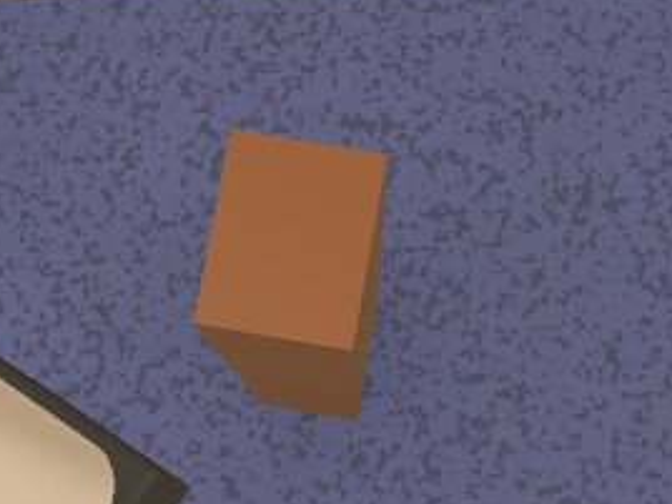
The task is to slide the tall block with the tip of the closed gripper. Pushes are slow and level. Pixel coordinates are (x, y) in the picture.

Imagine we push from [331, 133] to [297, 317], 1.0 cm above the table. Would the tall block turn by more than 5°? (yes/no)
yes
